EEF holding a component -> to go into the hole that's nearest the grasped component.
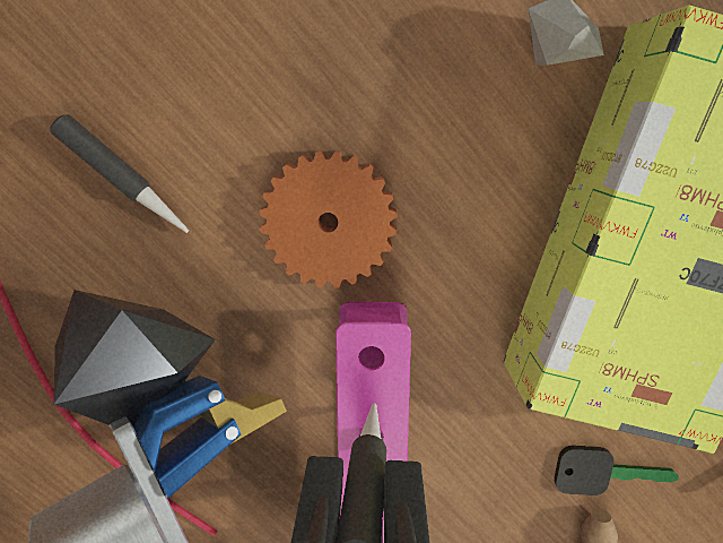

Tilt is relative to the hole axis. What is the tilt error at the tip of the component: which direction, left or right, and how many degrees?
Right, 4°
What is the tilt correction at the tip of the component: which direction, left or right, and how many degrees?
Left, 4°
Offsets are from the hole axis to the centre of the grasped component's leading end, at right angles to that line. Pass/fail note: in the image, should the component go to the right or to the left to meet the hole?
To the left
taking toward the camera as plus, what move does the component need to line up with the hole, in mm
-1.0 mm
